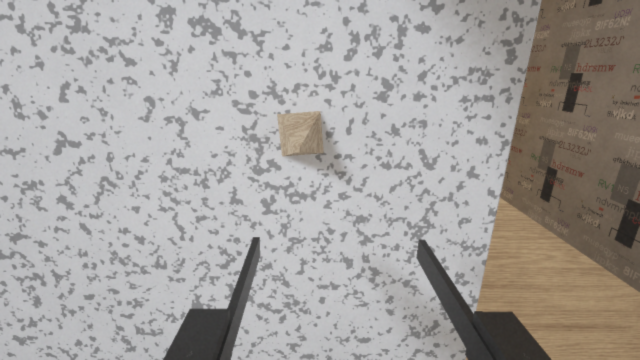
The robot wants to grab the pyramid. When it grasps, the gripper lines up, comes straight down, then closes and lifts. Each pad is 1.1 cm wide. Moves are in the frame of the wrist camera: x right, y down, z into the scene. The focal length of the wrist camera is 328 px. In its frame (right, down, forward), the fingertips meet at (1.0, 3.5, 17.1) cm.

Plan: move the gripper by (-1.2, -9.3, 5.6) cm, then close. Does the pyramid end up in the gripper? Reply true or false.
false

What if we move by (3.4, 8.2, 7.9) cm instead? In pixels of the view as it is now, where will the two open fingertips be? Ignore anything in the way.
(324, 332) and (431, 333)

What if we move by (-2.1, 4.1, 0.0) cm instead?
(219, 324) and (376, 325)

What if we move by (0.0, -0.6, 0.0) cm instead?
(260, 233) and (416, 236)

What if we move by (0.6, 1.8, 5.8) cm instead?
(283, 255) and (400, 256)
